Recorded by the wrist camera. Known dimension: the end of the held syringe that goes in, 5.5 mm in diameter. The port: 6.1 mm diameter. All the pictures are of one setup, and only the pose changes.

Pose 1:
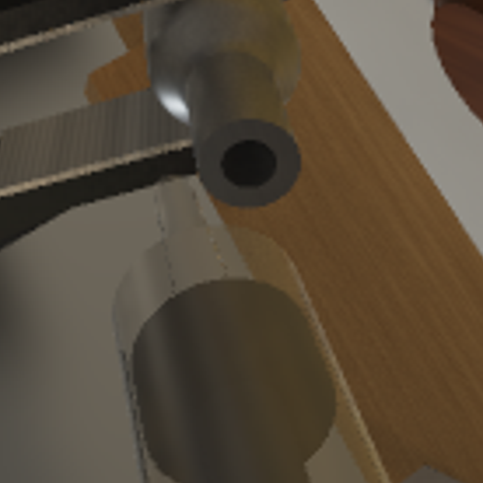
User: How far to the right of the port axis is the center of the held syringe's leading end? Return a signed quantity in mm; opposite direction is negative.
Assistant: -9

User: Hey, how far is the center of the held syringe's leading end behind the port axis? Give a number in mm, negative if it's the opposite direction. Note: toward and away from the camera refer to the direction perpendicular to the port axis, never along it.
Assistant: 2

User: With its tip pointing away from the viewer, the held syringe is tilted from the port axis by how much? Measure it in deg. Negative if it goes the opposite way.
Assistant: -2
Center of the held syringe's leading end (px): [173, 191]
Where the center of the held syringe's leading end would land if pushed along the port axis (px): [172, 188]

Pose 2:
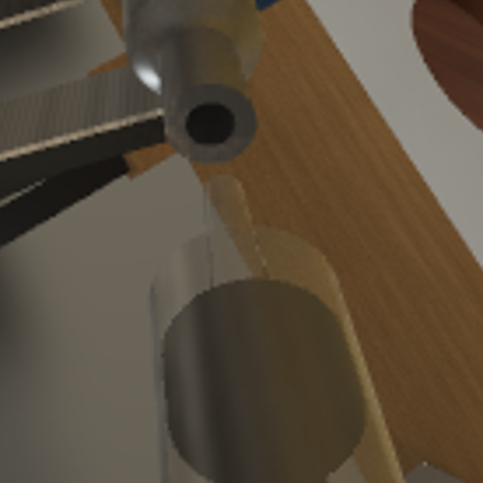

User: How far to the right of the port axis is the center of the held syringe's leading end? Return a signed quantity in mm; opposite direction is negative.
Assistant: 0

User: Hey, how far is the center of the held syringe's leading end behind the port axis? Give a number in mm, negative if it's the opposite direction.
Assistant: 0

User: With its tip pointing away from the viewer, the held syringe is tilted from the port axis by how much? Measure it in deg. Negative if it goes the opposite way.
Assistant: 0
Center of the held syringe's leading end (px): [222, 191]
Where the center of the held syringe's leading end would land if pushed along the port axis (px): [209, 125]

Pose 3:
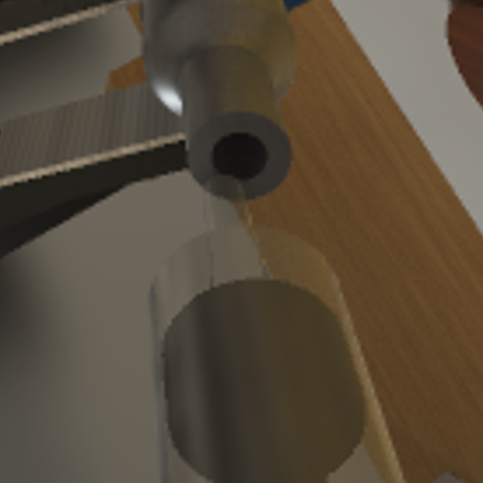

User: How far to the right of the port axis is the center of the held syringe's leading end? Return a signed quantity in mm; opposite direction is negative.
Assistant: -3

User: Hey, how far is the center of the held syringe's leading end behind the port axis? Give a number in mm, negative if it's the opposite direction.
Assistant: 4
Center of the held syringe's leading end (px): [222, 191]
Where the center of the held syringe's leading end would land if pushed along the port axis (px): [221, 190]

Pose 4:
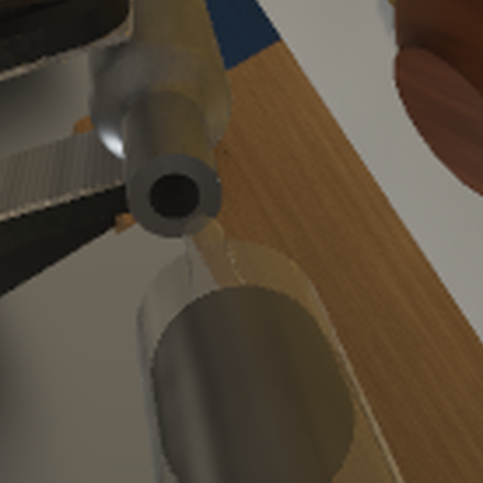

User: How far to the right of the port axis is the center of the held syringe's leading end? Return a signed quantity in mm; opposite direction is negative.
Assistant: 2

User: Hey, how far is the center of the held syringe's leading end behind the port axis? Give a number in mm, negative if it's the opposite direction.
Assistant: 1

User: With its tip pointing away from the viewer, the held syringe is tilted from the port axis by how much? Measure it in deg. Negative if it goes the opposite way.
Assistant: 6
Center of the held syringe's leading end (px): [202, 234]
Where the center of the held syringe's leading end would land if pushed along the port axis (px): [195, 197]

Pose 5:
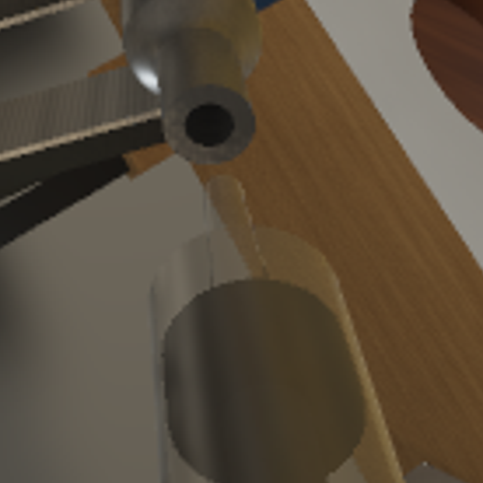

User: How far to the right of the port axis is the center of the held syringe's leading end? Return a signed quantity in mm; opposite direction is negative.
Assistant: 0

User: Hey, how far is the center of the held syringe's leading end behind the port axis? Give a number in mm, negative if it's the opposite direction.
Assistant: 0

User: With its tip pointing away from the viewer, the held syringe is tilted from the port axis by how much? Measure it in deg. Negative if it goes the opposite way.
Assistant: 0
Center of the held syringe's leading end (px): [222, 191]
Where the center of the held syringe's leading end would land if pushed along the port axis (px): [209, 125]

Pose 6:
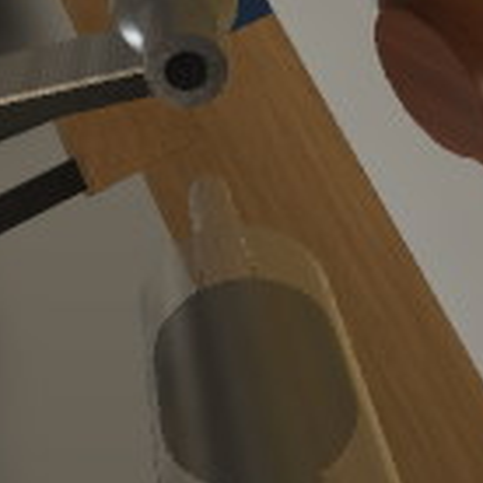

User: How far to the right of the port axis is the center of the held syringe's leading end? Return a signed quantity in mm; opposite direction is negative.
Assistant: 0

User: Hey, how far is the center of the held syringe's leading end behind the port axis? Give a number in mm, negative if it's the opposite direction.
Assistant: 0

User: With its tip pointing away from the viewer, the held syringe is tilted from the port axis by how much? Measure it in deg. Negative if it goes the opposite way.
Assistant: -2
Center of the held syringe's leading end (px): [208, 190]
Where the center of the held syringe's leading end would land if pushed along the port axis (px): [186, 71]

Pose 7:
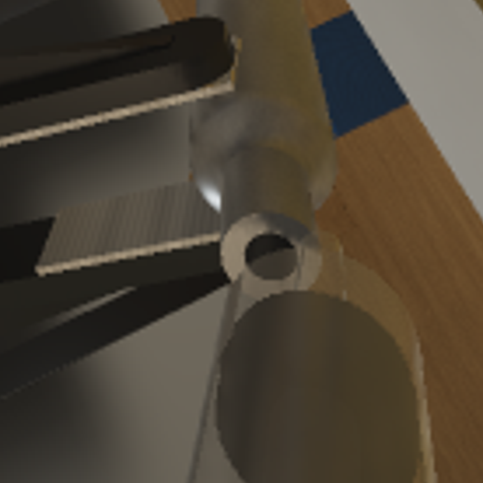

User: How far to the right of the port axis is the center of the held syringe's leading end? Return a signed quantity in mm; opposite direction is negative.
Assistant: 6

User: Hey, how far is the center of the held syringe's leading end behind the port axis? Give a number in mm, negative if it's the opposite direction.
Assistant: -3

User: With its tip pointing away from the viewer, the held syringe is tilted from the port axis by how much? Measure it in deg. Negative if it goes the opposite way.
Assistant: 7
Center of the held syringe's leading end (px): [322, 249]
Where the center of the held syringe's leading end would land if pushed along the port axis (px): [318, 230]
